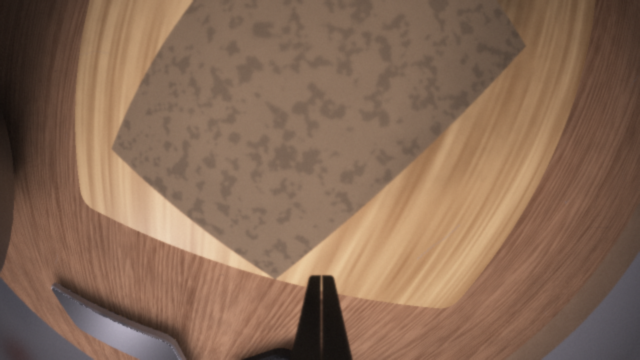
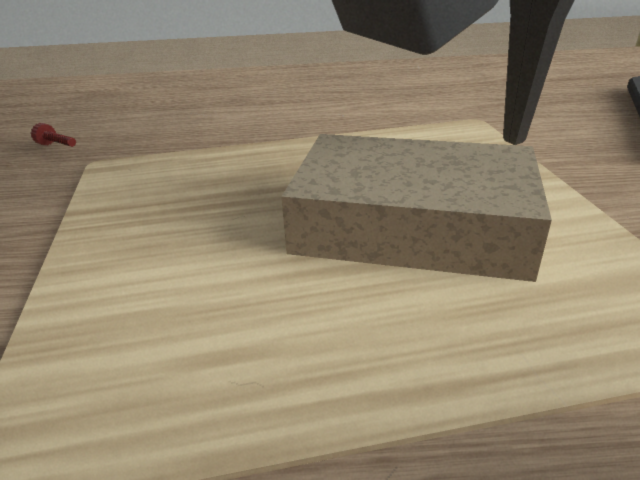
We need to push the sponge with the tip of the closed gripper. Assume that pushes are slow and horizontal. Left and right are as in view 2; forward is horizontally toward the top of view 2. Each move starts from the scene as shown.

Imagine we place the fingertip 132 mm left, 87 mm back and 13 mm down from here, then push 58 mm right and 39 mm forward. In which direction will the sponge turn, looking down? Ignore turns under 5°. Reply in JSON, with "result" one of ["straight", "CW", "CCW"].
{"result": "CW"}

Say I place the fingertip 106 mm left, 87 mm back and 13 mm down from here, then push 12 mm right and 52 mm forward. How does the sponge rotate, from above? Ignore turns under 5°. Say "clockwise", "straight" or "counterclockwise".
clockwise

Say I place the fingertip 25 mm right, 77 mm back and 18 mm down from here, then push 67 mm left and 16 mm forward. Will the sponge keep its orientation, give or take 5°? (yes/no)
no

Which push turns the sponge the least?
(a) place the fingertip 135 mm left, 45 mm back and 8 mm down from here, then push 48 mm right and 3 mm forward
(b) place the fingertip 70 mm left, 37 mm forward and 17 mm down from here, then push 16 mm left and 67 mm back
(a)

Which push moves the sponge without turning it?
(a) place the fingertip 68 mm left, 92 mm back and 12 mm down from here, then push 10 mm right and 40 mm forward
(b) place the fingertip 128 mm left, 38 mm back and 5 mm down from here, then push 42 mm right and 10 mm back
(a)

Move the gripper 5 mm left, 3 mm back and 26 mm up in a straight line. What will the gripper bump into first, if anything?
Nothing
